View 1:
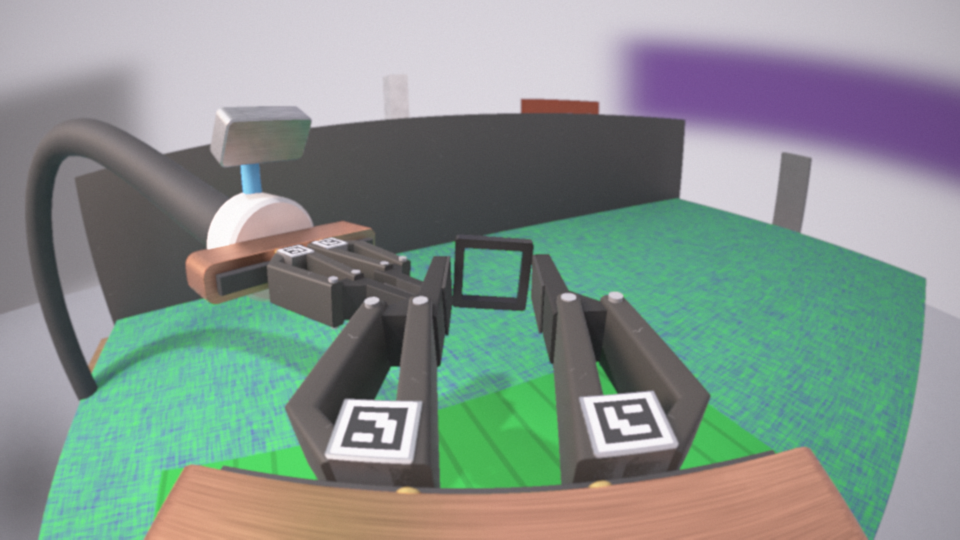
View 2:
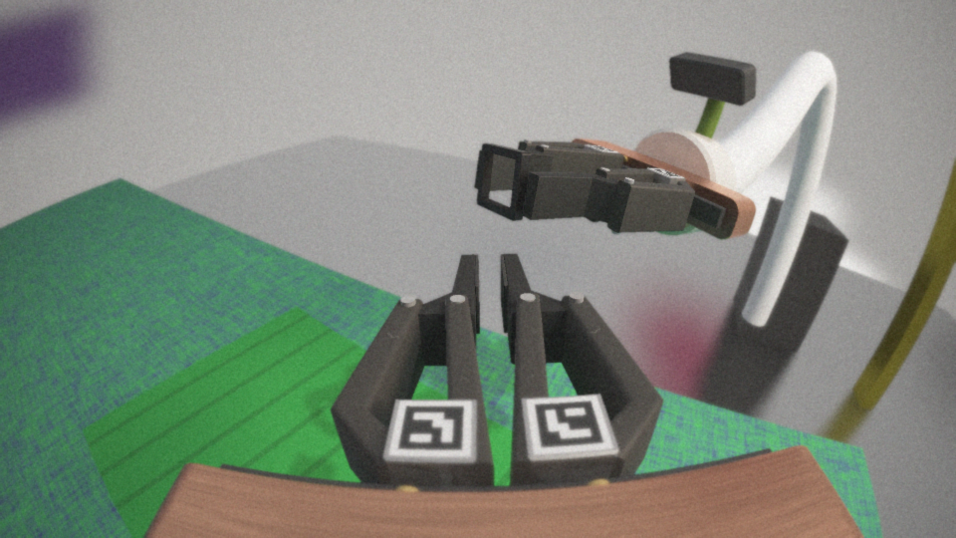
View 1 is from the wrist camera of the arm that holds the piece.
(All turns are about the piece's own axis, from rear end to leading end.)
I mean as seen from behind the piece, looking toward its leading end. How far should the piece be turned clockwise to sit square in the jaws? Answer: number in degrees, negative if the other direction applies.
-5.2
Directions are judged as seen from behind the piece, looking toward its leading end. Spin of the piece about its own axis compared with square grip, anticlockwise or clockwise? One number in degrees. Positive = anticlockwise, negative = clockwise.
-5.2
